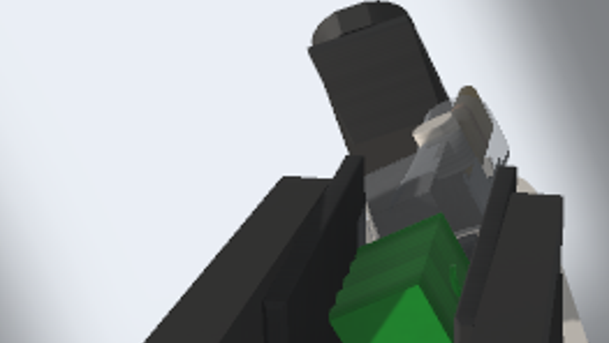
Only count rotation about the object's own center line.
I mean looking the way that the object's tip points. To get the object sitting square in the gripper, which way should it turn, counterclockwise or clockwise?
clockwise
